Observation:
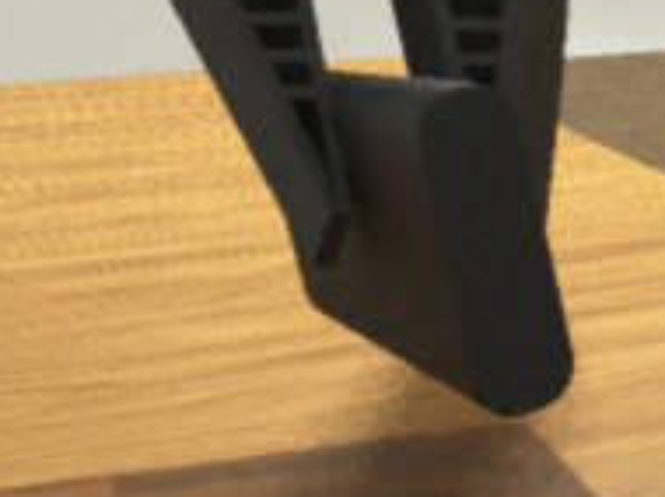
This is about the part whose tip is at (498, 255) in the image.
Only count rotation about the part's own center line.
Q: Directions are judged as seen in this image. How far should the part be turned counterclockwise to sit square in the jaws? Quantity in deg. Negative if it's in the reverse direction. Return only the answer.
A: -15
